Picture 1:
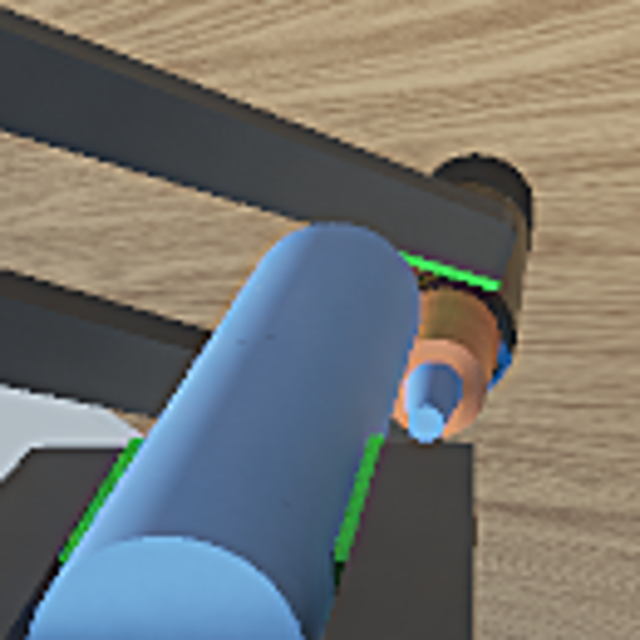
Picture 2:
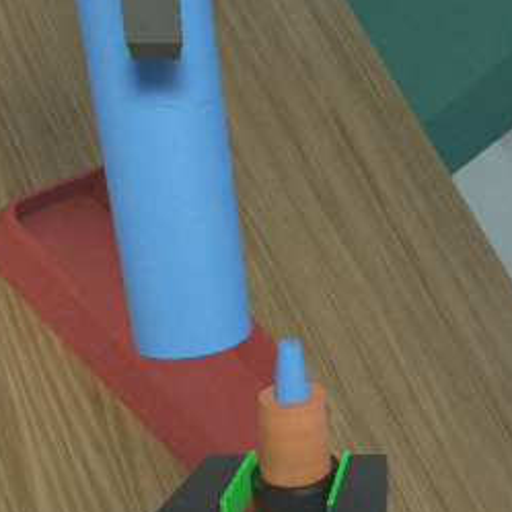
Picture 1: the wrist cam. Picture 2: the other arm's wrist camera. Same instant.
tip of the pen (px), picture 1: [426, 424]
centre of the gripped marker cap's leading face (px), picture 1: [335, 305]
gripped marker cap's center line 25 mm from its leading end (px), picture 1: [281, 421]
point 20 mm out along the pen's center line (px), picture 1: [399, 537]
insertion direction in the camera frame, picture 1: [-0.02, -0.19, 0.98]
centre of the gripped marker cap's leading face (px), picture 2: [194, 338]
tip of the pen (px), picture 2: [288, 343]
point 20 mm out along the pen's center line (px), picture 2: [279, 199]
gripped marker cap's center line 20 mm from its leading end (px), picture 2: [170, 176]
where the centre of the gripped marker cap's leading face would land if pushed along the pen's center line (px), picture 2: [198, 374]
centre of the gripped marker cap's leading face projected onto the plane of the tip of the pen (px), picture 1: [344, 285]
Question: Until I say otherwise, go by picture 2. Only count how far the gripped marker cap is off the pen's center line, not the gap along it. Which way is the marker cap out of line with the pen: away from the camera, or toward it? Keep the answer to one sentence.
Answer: It is out of line toward the camera.
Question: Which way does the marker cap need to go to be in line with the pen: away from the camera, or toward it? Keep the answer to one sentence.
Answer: It needs to go away from the camera.
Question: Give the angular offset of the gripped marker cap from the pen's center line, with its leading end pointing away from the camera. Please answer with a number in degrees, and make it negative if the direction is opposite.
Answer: 0
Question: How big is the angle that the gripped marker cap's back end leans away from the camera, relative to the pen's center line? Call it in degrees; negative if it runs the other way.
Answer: 0
